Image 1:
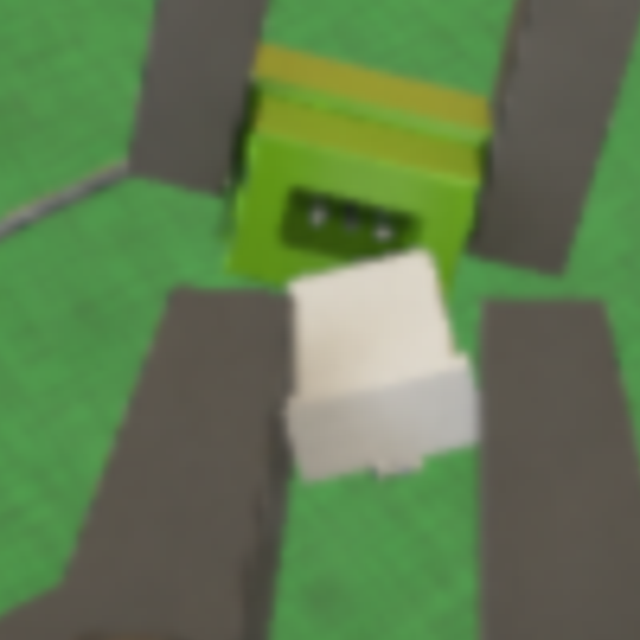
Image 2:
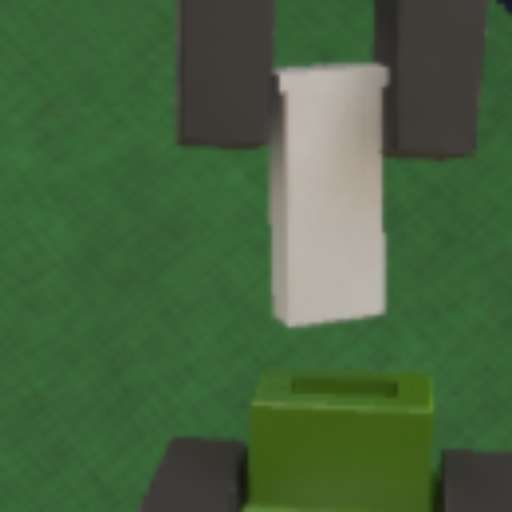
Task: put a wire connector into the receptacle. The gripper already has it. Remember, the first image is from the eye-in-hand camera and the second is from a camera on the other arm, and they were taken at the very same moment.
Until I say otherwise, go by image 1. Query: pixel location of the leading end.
[366, 295]
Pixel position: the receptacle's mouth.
[350, 230]
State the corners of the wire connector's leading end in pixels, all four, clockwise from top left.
[290, 281], [428, 248], [443, 307], [306, 340]
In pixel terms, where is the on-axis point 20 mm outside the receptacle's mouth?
[347, 309]
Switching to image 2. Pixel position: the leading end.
[328, 316]
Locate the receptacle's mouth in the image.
[344, 387]
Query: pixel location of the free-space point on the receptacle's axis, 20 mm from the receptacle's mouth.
[349, 217]
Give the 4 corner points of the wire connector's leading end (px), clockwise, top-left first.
[272, 316], [364, 303], [385, 315], [289, 329]
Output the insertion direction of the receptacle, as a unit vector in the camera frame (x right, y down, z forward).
[-0.04, 0.99, 0.11]
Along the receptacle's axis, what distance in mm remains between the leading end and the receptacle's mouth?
7.7 mm
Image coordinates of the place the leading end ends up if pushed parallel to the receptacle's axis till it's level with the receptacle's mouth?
[327, 378]
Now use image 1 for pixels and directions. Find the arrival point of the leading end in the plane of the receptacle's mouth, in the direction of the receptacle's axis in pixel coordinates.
[367, 265]
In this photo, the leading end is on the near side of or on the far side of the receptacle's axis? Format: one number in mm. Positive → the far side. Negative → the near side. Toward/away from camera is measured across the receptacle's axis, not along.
3.2
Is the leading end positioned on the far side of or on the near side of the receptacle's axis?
far side
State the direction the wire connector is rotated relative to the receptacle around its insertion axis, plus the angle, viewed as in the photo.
counterclockwise, 27°
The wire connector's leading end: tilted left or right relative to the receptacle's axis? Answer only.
left
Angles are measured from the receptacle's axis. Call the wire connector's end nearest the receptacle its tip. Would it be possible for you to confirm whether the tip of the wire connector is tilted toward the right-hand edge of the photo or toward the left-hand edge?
It is tilted toward the left-hand edge.
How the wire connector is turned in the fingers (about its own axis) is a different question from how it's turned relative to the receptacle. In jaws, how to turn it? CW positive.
+14°
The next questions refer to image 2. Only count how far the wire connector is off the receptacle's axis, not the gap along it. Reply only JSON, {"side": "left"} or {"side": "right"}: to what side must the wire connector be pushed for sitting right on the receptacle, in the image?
{"side": "right"}
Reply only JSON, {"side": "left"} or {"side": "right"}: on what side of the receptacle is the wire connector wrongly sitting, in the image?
{"side": "left"}
